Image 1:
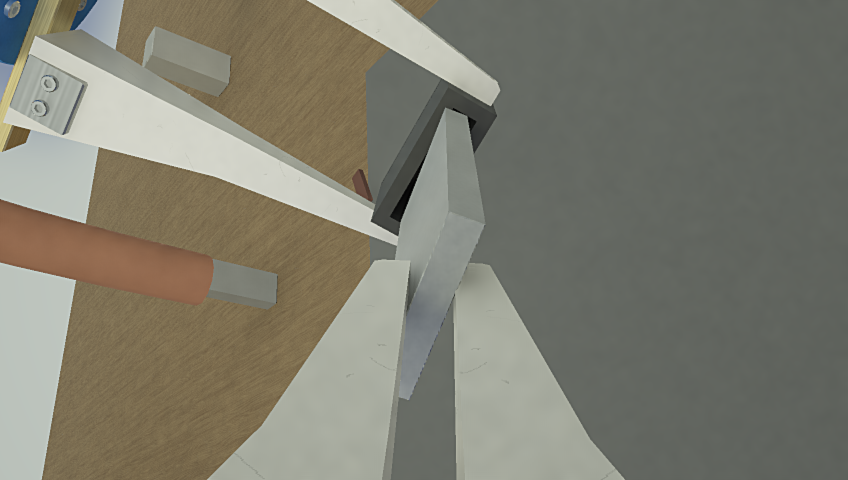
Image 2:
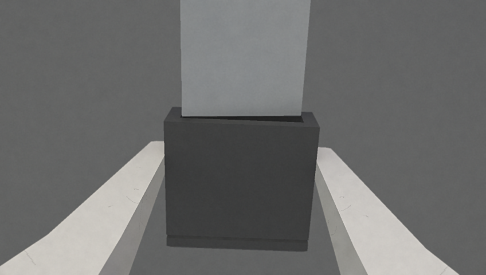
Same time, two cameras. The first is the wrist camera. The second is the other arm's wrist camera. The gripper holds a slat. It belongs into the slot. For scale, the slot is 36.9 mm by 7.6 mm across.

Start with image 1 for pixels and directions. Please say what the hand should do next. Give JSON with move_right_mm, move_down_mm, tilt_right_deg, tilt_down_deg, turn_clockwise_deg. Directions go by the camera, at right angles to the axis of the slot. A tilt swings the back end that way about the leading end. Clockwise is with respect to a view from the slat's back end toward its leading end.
{"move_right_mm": -0.3, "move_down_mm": 0.3, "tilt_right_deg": 0, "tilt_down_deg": 0, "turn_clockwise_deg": 9}
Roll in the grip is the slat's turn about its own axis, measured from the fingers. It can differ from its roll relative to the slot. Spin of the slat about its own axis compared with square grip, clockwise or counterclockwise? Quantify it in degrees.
clockwise, 19°
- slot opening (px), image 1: (432, 170)
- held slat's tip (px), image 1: (433, 170)
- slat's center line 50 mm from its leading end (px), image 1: (430, 229)
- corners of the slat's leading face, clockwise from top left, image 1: (445, 107), (467, 115), (421, 229), (400, 221)
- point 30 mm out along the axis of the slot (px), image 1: (430, 201)
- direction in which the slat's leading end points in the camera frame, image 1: [0.02, -0.35, 0.94]
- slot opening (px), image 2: (242, 116)
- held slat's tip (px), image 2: (241, 113)
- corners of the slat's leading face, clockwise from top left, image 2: (181, 110), (295, 110), (300, 116), (181, 116)
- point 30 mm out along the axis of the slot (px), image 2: (246, 14)
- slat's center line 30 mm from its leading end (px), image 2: (244, 10)
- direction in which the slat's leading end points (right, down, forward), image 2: [-0.04, 0.94, 0.33]
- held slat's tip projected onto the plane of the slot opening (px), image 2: (240, 116)
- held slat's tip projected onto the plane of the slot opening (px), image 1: (433, 169)
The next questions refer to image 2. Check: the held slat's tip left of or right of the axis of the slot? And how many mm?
left, 0.4 mm
